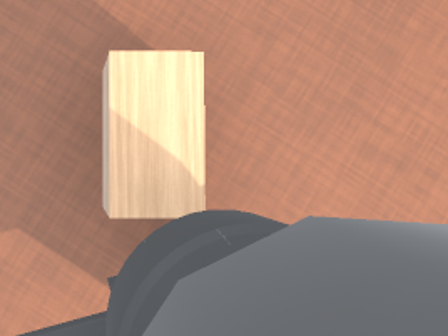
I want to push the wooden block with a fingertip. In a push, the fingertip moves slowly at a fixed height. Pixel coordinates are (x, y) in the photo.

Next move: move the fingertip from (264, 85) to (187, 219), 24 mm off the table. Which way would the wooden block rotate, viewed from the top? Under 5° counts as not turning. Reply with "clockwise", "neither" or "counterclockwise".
clockwise
